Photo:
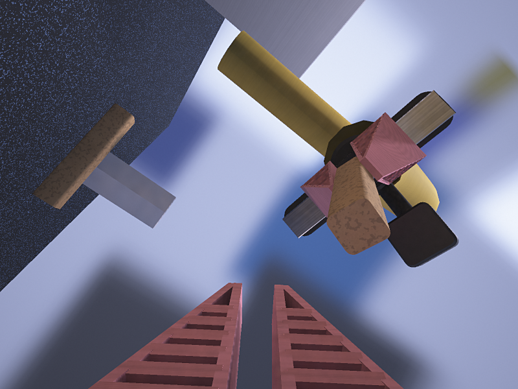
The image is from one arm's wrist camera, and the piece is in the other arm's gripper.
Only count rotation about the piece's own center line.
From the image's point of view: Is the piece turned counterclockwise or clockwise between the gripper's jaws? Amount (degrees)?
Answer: Clockwise, 8°

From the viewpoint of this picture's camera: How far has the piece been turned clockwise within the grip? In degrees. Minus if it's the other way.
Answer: 8

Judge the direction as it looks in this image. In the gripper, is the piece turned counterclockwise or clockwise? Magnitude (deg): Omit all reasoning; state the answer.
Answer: Clockwise, 8°
